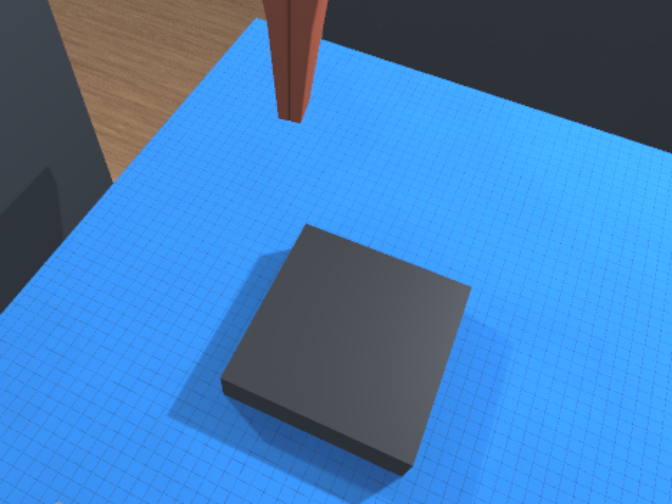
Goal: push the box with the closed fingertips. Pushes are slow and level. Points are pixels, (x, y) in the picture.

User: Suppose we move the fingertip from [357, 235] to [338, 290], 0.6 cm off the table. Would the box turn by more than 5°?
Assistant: Yes.
